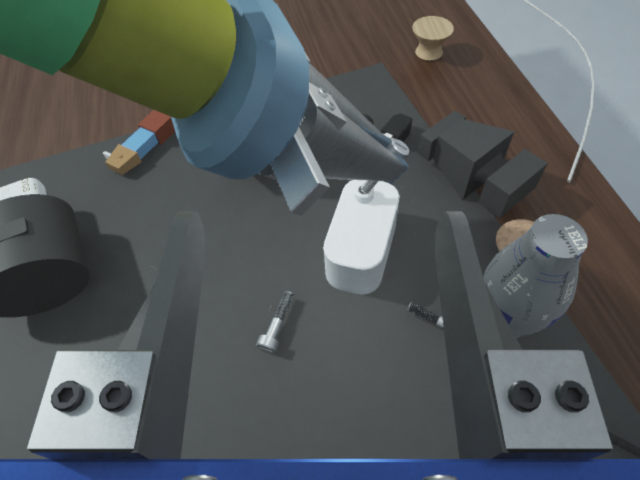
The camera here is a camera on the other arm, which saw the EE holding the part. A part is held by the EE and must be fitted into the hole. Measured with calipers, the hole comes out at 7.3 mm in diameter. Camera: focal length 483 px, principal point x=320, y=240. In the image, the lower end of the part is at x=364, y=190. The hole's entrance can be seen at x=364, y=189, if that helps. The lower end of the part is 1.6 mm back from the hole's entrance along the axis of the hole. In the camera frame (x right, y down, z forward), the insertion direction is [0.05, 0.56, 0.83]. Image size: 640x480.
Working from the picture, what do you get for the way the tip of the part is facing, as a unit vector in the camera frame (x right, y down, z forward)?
[-0.49, 0.59, 0.64]
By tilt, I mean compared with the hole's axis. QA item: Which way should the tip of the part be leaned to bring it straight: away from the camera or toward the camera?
The tip should be leaned 12° away from the camera.
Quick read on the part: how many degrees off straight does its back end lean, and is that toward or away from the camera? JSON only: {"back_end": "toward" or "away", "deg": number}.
{"back_end": "away", "deg": 12}
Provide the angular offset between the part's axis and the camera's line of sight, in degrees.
58
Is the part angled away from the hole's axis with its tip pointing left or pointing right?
left
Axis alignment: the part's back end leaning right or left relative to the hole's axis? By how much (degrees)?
31° right
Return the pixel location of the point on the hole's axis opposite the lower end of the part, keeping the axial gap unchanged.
x=364, y=187
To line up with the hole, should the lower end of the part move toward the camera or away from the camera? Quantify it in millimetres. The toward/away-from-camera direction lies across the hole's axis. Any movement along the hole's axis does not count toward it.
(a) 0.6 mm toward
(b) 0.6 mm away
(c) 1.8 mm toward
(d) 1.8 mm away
d
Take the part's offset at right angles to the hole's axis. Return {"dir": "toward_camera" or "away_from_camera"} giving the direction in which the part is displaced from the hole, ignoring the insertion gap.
{"dir": "toward_camera"}
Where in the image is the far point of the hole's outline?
x=364, y=185
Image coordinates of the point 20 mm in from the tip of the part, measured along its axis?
x=384, y=166
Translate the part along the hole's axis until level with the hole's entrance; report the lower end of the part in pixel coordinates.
x=364, y=192
